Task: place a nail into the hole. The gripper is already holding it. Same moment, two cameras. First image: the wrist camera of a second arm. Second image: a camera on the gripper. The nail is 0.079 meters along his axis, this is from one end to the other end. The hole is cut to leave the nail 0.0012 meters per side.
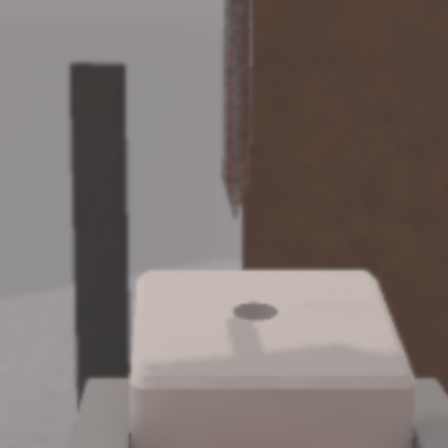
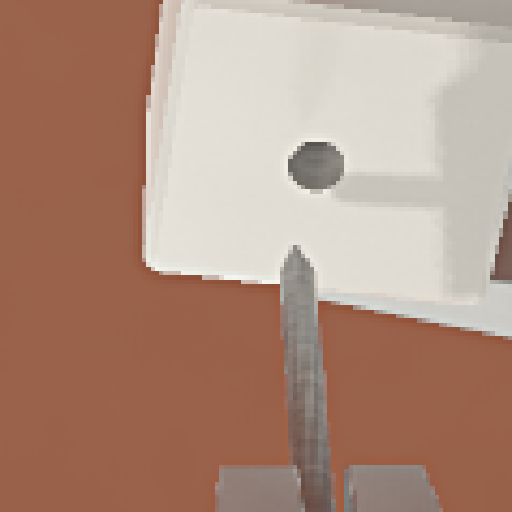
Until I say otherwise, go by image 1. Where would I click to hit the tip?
x=235, y=217

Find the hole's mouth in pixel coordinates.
x=255, y=311

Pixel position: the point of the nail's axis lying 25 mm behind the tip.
x=237, y=22

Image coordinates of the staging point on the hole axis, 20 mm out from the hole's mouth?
x=258, y=161

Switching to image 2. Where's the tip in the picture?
x=295, y=246

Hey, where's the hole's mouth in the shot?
x=316, y=166

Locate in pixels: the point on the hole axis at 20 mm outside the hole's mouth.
x=328, y=270

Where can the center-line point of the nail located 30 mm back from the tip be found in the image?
x=308, y=426

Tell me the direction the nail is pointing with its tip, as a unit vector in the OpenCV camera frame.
[0.00, -0.52, 0.85]

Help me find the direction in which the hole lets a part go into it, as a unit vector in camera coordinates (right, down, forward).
[0.00, -0.52, 0.85]

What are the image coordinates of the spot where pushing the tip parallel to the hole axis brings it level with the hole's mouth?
x=289, y=185

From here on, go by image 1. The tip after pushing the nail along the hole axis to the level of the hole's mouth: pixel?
x=233, y=304

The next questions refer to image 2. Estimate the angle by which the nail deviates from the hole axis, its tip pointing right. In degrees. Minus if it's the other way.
1

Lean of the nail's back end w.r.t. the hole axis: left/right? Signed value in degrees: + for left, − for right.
1

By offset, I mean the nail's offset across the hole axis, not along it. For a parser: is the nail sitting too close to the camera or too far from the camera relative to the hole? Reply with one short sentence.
It is too far from the camera.

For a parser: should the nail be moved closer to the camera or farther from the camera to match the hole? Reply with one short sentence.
It should be moved closer to the camera.

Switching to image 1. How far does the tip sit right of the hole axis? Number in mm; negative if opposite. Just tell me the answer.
-2.8

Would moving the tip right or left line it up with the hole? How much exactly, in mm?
right, 2.8 mm
